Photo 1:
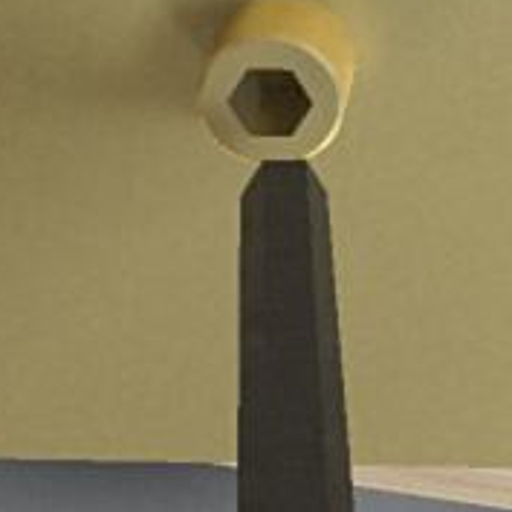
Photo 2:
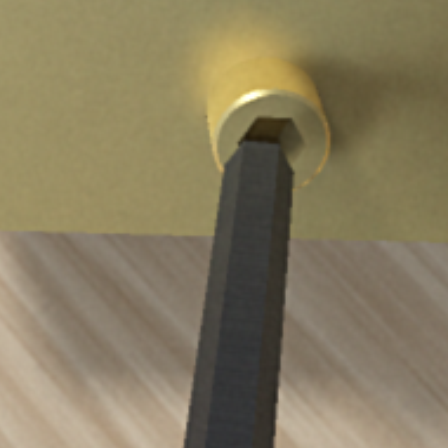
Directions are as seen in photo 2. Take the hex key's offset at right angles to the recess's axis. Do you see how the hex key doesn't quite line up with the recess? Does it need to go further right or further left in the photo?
It needs to go further right.
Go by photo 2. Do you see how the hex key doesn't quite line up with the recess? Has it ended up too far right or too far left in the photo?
It's ended up too far left.
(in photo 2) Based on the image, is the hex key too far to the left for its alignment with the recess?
Yes
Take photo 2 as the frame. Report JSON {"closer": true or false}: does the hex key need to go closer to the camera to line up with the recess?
{"closer": false}
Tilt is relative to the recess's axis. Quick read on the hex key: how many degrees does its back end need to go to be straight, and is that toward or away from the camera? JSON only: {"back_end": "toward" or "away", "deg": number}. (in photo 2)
{"back_end": "toward", "deg": 2}
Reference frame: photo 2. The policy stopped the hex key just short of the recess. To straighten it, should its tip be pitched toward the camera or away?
Its tip should be pitched away from the camera.
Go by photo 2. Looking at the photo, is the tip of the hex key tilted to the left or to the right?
To the right.
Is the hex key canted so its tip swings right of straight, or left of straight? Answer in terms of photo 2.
Right
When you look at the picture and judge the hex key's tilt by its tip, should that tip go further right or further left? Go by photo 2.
The tip should go further left.
